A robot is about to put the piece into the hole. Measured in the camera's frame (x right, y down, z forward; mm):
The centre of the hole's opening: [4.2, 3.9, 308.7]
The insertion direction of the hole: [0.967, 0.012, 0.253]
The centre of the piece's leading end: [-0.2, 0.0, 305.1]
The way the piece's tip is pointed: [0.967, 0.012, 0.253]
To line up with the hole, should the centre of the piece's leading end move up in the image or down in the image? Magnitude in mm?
down, 3.9 mm

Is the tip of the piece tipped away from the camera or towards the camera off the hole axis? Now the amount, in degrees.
0 degrees

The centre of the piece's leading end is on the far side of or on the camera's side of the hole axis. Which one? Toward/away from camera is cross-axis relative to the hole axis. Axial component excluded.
camera's side
